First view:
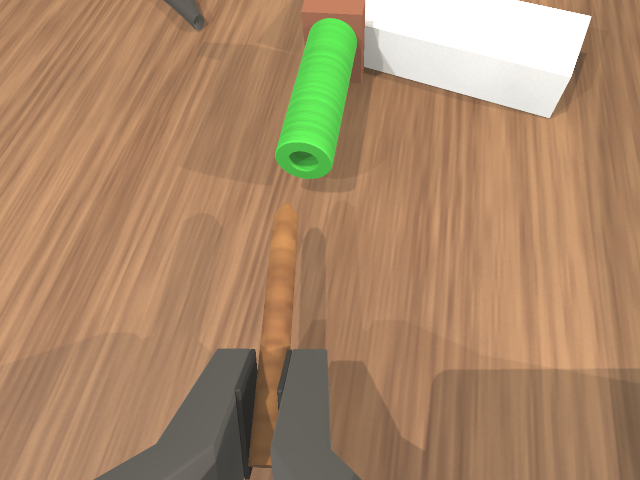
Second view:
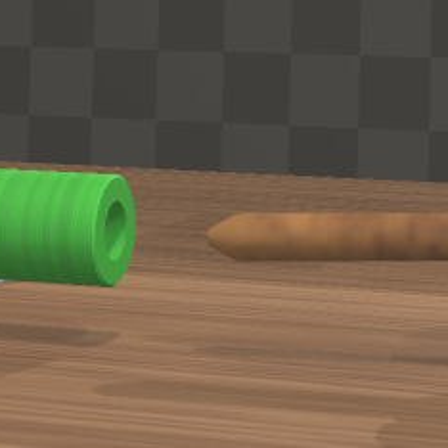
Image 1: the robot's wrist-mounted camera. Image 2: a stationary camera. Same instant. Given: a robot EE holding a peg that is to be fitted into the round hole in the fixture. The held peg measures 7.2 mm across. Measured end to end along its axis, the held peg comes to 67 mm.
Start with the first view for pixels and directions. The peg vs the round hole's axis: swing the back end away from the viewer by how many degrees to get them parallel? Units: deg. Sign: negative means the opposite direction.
4
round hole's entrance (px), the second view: (115, 230)
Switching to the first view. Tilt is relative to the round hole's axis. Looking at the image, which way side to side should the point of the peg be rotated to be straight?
Right
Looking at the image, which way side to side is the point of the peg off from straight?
Left
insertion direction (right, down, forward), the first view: [0.17, -0.87, 0.46]
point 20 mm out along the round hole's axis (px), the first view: (289, 217)
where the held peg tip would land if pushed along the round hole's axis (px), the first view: (298, 161)
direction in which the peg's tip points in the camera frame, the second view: [-0.98, 0.03, 0.18]
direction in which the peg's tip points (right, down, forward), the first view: [0.03, -0.86, 0.51]
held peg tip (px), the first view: (287, 205)
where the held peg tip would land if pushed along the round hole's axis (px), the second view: (111, 231)
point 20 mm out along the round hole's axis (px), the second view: (235, 237)
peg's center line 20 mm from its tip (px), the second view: (337, 237)
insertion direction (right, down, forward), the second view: [-0.95, 0.00, 0.32]
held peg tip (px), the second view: (209, 237)
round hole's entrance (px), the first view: (303, 161)
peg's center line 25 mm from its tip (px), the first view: (280, 284)
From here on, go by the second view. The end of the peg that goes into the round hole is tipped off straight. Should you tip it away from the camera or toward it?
away
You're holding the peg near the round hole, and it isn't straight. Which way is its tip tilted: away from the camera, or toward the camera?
toward
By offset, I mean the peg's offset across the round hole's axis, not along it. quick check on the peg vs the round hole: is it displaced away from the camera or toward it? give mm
toward the camera, 2 mm
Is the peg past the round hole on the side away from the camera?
No
